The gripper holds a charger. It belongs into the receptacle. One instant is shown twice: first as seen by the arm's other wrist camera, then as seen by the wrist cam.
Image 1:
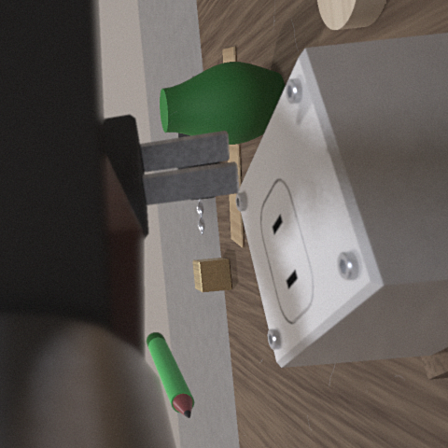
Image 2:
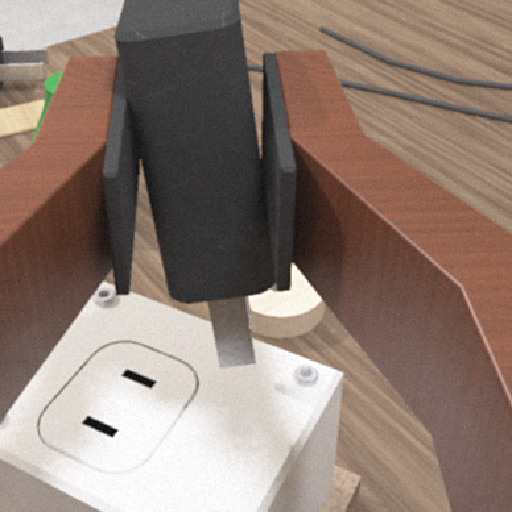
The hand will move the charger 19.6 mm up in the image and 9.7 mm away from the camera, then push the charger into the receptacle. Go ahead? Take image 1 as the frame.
No. That move goes the wrong way. Swing the charger's back end 10 deg towards the camera, pivoting on its tip. Turn it 30 deg clockwise, as seen from its back end. Shift the charger 19.6 mm down in the image and 9.7 mm away from the camera. Then push it straight in.
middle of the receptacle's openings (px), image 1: [284, 251]
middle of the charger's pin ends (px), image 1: [233, 160]
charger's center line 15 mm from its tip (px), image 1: [157, 171]
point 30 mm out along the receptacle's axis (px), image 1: [143, 264]
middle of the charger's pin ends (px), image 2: [236, 341]
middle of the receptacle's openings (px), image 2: [120, 401]
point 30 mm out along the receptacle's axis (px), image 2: [106, 279]
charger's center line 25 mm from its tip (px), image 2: [216, 223]
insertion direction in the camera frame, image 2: [0.02, 0.83, 0.55]
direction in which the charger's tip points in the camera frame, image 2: [0.15, 0.89, 0.44]
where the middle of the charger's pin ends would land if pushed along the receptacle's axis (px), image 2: [236, 385]
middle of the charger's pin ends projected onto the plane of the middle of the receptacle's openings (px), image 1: [291, 154]
